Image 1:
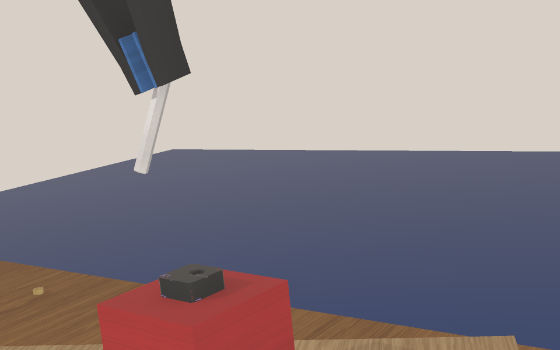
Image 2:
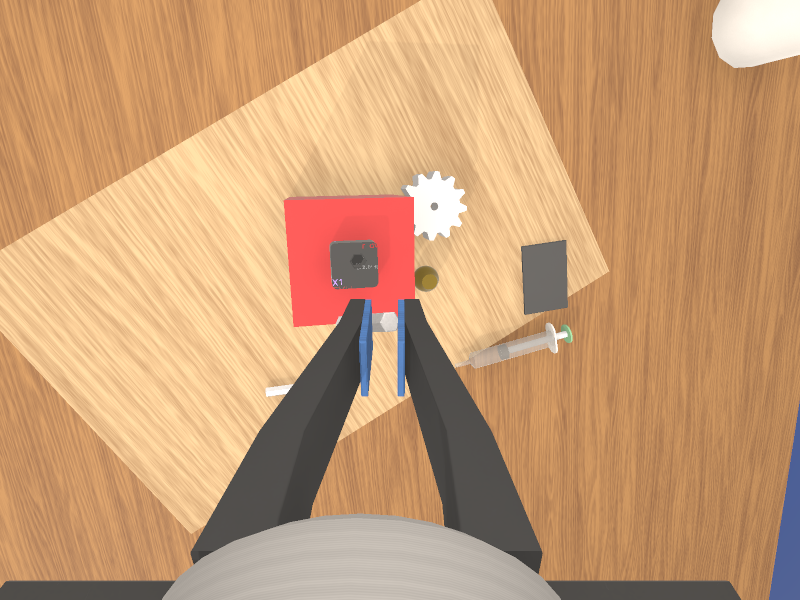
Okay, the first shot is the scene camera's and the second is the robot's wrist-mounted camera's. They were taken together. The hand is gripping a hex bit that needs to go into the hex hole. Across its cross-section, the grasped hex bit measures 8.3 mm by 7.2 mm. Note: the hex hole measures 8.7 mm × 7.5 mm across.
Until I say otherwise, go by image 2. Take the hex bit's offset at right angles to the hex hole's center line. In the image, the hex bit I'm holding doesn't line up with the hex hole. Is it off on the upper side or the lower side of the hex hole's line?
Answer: lower

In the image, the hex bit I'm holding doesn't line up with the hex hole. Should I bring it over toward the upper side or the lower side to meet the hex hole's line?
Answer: upper

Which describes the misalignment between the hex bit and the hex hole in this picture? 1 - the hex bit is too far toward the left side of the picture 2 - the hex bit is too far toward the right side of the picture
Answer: 1

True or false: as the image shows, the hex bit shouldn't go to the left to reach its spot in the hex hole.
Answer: True

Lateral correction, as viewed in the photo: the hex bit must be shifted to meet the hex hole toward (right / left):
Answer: Right

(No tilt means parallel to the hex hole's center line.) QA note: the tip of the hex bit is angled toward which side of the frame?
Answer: Left

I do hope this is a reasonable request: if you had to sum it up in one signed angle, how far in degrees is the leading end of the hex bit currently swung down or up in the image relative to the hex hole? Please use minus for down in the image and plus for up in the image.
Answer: -16°
